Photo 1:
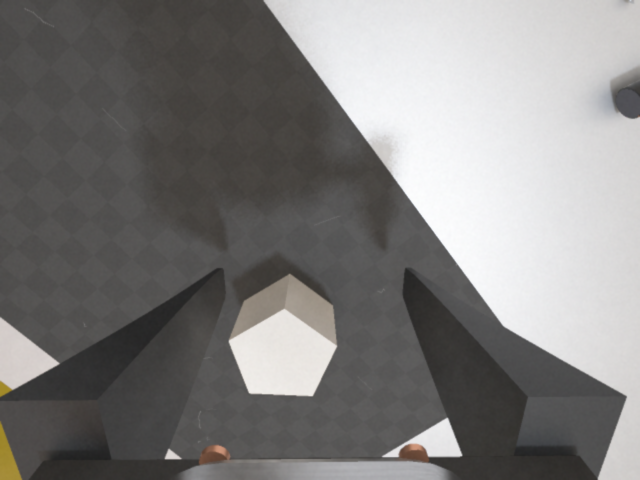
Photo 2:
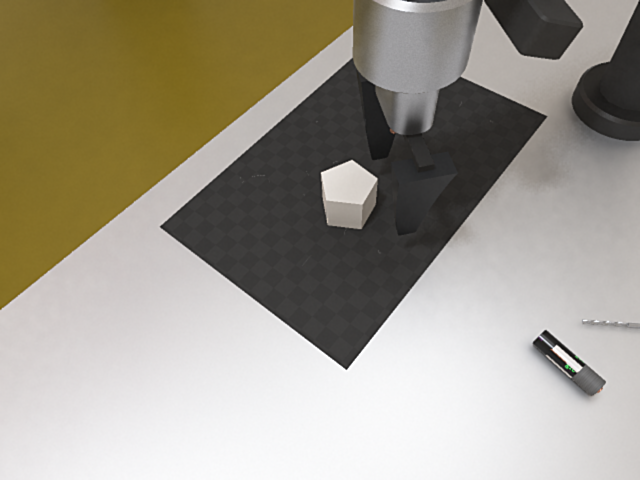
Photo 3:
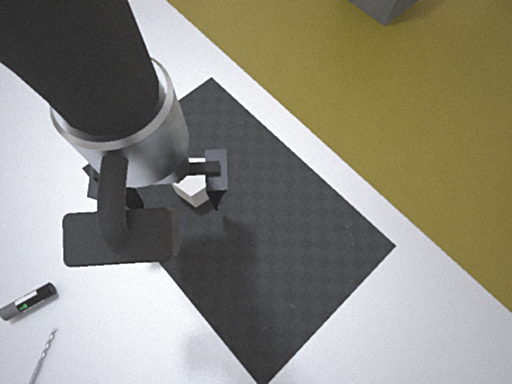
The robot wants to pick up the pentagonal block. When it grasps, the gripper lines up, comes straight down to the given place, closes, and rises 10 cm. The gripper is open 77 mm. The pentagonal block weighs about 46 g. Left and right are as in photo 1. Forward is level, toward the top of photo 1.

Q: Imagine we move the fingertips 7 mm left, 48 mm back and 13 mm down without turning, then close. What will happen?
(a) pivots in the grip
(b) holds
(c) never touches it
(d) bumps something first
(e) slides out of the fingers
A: b

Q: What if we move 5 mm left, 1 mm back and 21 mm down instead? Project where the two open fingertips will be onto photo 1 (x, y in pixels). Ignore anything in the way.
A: (225, 264) and (383, 264)

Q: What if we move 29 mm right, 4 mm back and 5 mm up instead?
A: (292, 294) and (473, 293)

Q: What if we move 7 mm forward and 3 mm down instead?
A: (225, 264) and (403, 263)
